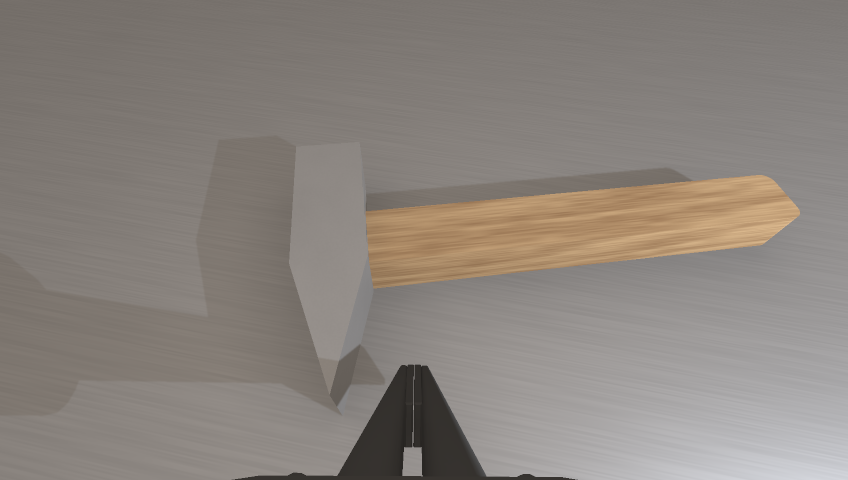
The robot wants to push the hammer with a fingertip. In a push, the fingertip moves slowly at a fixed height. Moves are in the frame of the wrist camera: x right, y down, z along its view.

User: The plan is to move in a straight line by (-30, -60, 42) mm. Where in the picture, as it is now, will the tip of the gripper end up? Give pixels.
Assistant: (351, 223)

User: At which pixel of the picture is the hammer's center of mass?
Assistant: (360, 240)

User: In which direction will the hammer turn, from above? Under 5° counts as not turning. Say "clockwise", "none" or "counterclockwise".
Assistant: none
